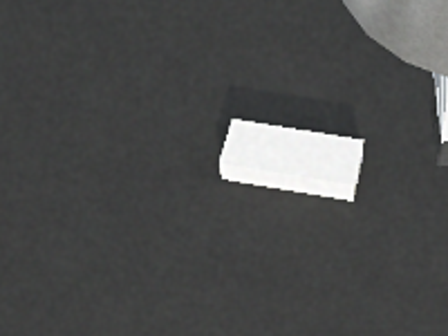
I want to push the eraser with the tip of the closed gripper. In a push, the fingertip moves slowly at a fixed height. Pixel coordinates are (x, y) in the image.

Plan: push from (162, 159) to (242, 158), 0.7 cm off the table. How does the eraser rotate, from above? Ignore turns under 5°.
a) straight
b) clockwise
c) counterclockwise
a
